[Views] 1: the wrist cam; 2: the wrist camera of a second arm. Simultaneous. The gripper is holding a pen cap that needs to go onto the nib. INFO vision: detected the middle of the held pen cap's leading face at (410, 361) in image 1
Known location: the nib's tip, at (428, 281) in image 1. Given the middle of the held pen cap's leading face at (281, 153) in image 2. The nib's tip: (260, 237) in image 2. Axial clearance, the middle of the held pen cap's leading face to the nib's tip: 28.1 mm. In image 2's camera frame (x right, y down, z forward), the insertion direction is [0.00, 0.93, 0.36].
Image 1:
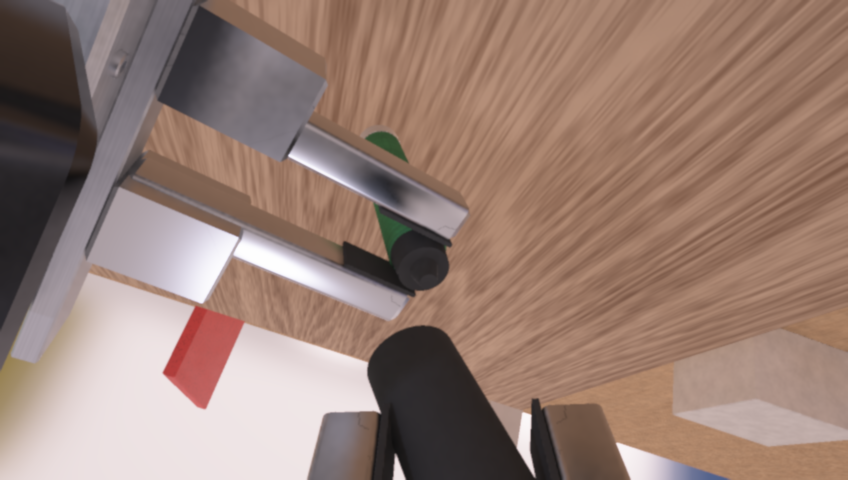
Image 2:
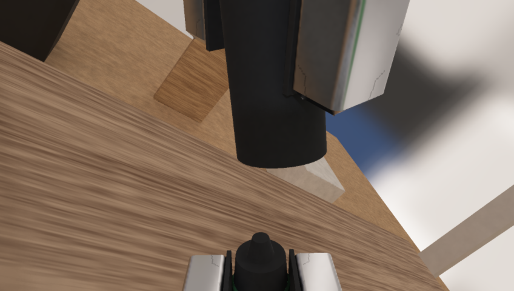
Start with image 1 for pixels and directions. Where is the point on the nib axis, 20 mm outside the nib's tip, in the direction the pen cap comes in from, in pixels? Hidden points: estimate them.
(447, 333)
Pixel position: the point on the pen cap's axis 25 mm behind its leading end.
(459, 462)
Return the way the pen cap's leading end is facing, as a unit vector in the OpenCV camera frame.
[-0.35, -0.48, 0.81]
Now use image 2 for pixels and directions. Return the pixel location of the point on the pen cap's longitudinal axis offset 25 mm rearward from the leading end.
(271, 27)
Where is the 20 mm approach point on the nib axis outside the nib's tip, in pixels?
(260, 169)
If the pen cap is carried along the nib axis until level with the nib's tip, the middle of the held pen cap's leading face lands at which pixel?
(278, 261)
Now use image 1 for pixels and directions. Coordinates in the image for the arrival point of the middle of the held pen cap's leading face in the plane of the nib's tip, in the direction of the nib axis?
(390, 281)
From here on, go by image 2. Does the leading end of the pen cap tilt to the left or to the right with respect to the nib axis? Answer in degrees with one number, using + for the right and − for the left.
5
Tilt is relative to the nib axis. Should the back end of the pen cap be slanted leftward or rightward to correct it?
It should be slanted rightward.
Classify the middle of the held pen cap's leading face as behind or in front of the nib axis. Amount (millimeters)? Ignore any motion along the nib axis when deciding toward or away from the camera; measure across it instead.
in front, 8.7 mm
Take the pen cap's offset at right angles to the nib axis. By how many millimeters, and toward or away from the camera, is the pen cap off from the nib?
8.7 mm toward the camera.
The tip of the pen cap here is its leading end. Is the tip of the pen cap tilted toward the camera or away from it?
toward
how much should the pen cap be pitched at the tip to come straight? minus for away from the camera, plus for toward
-7°
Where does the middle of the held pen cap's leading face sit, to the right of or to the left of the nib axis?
right
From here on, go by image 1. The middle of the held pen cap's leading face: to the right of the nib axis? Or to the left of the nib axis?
left
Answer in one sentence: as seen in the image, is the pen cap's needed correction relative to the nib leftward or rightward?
Its needed correction is rightward.
